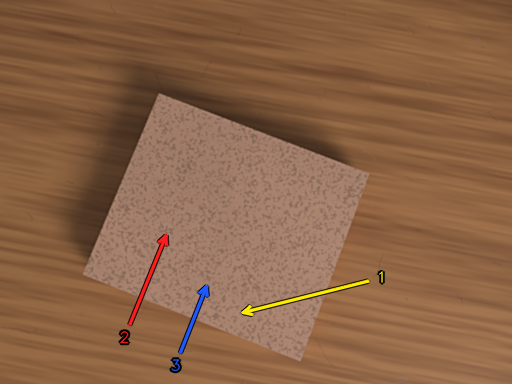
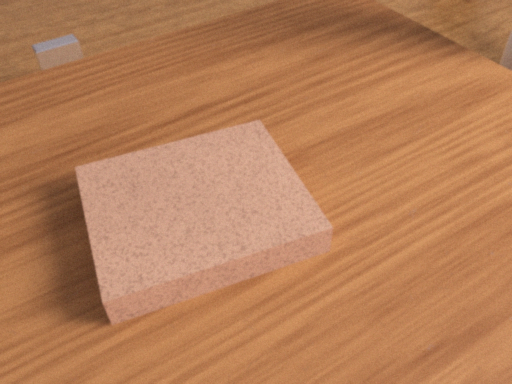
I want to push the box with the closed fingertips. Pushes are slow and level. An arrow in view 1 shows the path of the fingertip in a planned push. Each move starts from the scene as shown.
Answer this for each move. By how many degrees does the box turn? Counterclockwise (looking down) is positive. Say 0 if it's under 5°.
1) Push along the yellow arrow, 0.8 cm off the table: -30
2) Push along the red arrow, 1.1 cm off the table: -22
